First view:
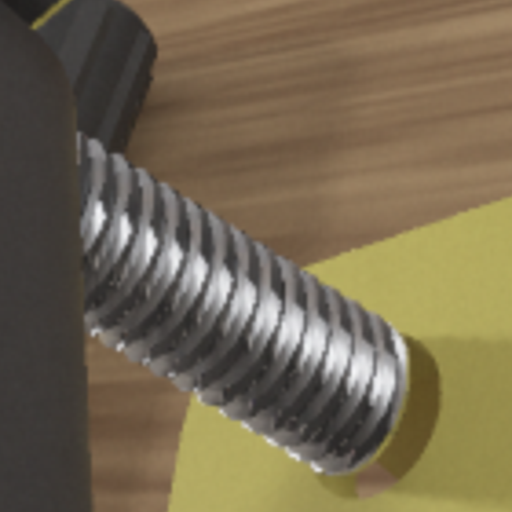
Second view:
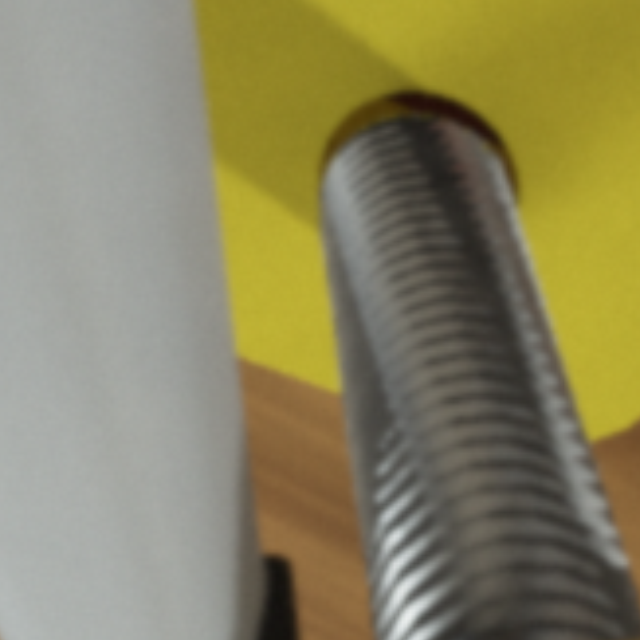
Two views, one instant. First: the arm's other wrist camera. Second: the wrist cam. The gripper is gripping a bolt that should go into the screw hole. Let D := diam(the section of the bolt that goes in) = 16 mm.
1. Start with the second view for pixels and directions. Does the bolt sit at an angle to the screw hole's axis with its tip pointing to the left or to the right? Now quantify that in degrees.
8° left
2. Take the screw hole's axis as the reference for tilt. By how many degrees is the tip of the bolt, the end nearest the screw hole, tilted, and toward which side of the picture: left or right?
8° to the left
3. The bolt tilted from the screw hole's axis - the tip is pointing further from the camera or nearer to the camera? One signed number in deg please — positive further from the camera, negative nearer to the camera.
2
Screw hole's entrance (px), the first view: [372, 413]
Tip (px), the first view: [359, 398]
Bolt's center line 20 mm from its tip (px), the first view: [204, 304]
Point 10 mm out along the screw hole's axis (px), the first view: [307, 358]
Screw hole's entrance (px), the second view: [418, 192]
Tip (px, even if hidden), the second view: [413, 203]
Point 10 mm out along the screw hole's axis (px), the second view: [411, 239]
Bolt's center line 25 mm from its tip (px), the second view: [442, 330]
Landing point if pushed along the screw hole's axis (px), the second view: [415, 192]
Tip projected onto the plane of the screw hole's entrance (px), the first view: [374, 411]
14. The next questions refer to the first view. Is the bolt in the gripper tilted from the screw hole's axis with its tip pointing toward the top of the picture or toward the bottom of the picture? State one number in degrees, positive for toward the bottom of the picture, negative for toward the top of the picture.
-8
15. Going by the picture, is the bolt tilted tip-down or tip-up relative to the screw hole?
tip-up
